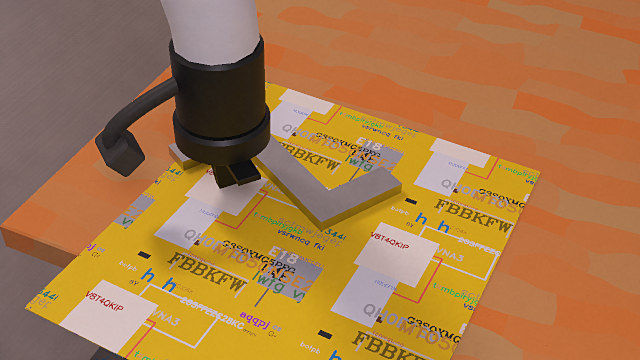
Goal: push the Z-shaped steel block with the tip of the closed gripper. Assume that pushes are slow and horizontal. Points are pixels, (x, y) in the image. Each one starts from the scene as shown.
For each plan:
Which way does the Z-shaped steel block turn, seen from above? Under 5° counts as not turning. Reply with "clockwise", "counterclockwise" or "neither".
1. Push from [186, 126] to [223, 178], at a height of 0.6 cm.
counterclockwise
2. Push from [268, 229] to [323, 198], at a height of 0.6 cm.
counterclockwise
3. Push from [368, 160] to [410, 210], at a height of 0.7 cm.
clockwise
